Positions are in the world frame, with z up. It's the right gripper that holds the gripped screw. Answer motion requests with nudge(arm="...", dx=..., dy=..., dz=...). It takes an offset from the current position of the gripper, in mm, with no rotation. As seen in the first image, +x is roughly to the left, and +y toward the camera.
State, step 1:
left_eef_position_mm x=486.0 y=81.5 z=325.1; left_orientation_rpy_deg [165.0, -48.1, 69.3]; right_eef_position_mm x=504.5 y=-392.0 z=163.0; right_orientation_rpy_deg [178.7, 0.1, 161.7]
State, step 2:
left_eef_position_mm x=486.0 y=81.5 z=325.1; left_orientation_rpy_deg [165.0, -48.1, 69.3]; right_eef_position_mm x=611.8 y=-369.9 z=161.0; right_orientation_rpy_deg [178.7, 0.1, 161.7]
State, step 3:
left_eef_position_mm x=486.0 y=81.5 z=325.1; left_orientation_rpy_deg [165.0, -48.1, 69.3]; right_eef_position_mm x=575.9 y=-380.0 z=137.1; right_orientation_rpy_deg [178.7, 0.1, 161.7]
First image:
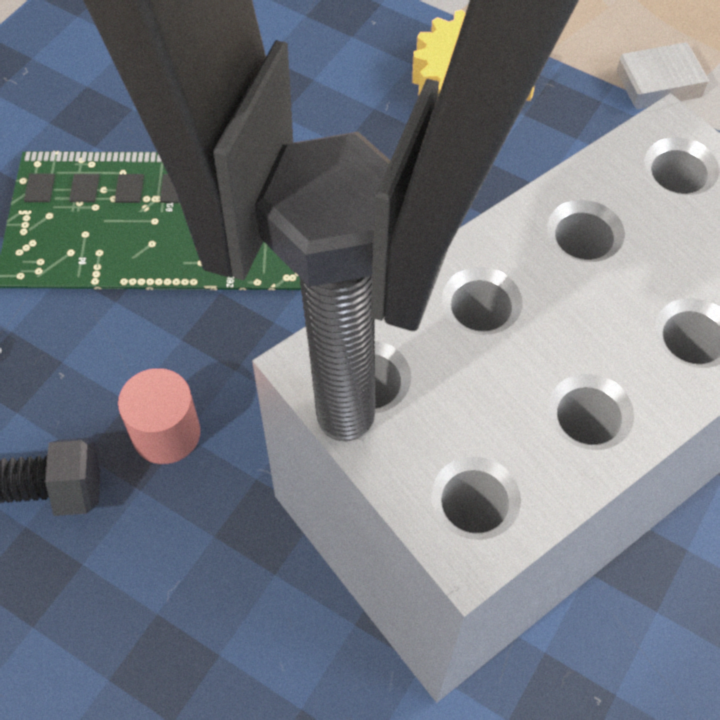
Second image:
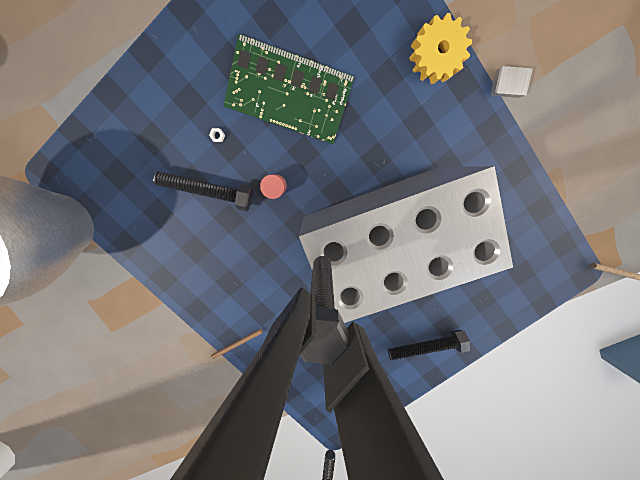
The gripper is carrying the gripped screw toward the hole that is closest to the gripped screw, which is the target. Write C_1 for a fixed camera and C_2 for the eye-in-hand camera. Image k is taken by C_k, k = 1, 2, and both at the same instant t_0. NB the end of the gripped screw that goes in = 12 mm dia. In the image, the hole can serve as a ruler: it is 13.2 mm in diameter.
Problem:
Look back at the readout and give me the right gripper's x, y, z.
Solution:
x=575.9 y=-380.0 z=137.1
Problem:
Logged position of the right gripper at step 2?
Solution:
x=611.8 y=-369.9 z=161.0
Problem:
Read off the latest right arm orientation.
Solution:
[178.7, 0.1, 161.7]
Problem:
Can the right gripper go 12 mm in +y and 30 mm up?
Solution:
nudge(arm="right", dx=0.0, dy=12.0, dz=30.0)
